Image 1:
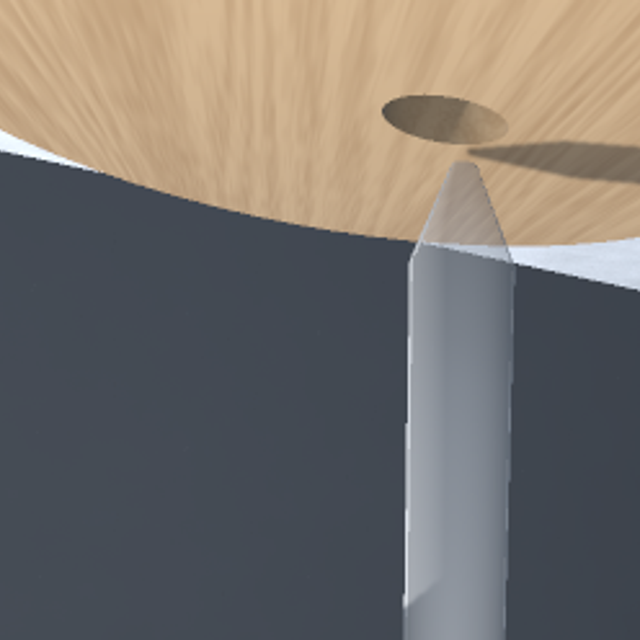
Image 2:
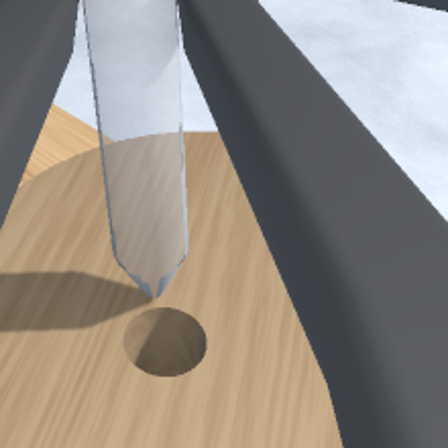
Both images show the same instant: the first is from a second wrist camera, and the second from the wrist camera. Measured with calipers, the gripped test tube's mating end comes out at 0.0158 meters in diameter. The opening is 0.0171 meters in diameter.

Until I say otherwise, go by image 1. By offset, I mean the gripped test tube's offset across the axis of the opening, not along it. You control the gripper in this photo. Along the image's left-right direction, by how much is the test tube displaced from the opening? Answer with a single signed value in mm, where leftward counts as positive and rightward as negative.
-3.1 mm

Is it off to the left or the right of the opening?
right

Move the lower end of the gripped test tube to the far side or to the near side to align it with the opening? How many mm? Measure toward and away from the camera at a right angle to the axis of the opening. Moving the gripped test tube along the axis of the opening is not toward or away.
11.0 mm to the near side

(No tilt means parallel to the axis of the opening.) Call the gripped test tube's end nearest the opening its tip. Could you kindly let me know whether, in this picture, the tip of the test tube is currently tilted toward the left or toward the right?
The tip is tilted toward the left.

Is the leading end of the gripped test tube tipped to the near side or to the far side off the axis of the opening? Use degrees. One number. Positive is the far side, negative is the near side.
6.8

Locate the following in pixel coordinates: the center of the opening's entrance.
(445,121)

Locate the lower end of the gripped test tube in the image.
(464,166)

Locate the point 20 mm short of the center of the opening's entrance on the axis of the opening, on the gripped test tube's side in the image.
(435,277)

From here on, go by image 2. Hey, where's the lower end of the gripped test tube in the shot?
(154,290)

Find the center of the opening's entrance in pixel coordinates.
(164,340)

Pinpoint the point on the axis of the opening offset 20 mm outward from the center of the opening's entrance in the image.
(165,266)

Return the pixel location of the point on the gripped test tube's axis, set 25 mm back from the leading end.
(147,208)

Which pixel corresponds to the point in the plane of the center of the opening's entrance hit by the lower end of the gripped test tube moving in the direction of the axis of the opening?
(154,297)

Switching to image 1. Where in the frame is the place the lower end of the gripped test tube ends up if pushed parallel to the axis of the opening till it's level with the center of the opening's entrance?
(465,151)

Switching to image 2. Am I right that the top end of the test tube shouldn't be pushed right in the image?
No

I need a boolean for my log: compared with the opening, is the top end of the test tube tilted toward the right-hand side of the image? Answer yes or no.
no

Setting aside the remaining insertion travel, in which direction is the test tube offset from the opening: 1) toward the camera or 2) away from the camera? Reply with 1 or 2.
2

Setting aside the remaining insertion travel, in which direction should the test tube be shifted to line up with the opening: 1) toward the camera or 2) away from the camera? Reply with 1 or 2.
1
